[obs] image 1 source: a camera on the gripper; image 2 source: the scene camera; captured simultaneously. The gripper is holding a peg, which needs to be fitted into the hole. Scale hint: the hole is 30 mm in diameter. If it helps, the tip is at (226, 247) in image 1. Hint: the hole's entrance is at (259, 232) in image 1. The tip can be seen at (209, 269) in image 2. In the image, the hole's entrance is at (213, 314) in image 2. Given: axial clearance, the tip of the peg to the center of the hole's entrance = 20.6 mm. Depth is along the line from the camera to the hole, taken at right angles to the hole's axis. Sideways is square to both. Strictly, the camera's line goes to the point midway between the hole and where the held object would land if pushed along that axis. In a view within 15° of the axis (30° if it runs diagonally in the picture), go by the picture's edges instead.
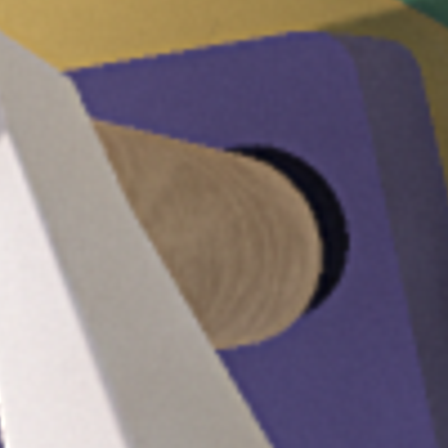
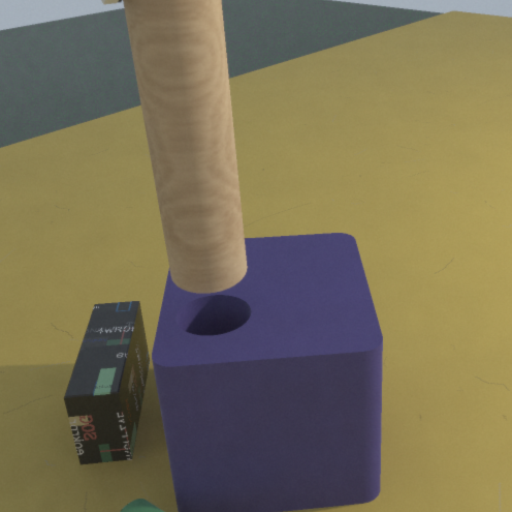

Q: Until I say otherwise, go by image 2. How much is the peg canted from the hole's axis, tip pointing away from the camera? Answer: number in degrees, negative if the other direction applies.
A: 7
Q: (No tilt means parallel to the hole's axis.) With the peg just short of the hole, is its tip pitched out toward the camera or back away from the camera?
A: Back away from the camera
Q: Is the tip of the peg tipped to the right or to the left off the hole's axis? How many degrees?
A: Right, 1 deg
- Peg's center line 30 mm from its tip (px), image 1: (166, 245)
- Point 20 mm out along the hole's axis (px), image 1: (228, 246)
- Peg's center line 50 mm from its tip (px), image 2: (193, 155)
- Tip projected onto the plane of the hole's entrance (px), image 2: (214, 314)
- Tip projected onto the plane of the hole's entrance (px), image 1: (258, 233)
